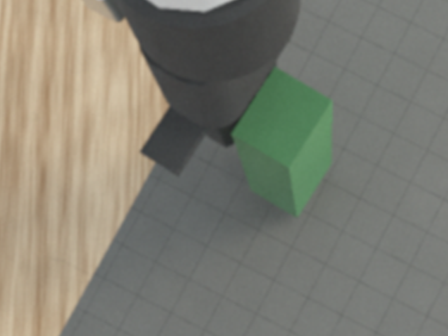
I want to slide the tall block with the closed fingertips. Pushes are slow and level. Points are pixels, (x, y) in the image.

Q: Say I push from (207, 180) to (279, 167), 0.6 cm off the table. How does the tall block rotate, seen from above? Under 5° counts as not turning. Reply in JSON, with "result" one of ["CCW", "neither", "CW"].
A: {"result": "neither"}
